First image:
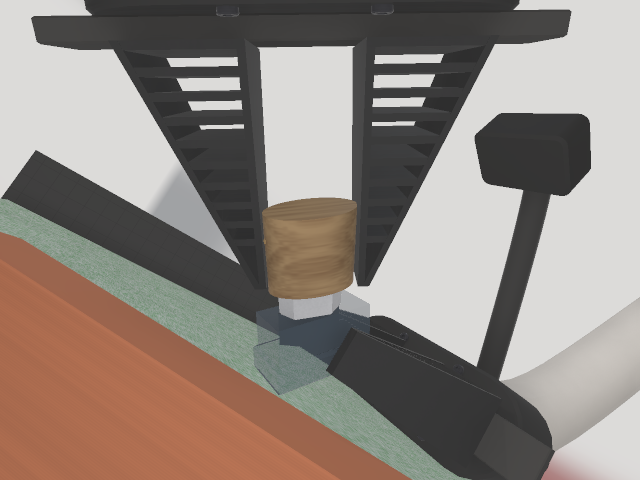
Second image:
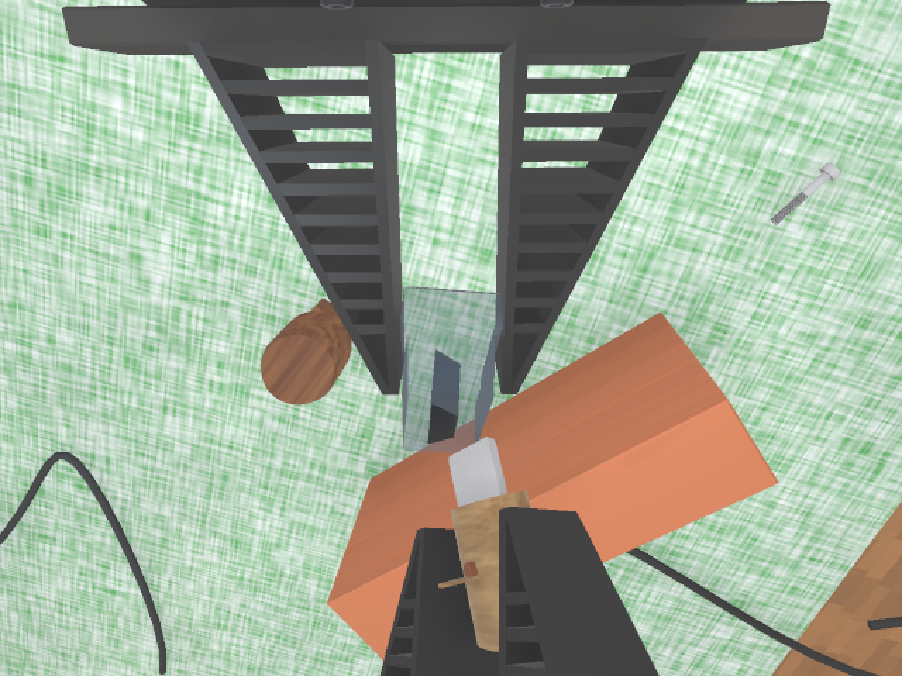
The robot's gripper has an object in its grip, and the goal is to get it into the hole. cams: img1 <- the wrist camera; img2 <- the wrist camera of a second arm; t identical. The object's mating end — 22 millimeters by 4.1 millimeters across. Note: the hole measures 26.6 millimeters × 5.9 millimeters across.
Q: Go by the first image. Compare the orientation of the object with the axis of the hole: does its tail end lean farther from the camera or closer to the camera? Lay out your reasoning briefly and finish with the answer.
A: If it were straight, the object would be seen about 64° from end-on
It's seen about 47° from end-on
Its tail end leans 64 - 47 = 17° closer to the camera, so its tip points farther from the camera
Answer: closer
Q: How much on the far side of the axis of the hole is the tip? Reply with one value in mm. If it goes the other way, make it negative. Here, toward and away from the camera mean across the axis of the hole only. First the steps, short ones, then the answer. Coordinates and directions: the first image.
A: The first image: tip at (311, 313), hole at (313, 307)
The second image: tip at (474, 446), hole at (442, 426)
Let g be the gap along the axis, d the offset away from the first image's camera, and s the offset to the right in the first image
s ≈ -0.8 mm
In the first image it looks -1.8 mm out along the axis: 0.91 g + 0.42 d = -1.8
In the second image it looks 7.5 mm across the axis (right is positive): -0.85 d + 0.53 s = 7.5
Solving: g = 2.3 mm, d = -9.3 mm
Answer: -9.3
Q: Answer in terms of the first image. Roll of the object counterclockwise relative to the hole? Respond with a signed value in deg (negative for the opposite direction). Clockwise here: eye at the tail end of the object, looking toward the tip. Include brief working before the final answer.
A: Across its tip, its midline runs from (283, 317) to (339, 308)
Matched to the hole, that would run from (286, 323) to (335, 303)
So it's rolled about 19° clockwise
Answer: -19
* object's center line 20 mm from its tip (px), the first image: (311, 266)
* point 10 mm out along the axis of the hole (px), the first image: (313, 282)
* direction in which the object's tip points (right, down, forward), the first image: [0.00, 0.84, 0.54]
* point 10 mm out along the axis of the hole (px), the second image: (440, 470)
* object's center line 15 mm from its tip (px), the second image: (488, 512)
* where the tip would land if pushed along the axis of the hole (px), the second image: (474, 436)
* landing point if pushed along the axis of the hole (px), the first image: (312, 319)
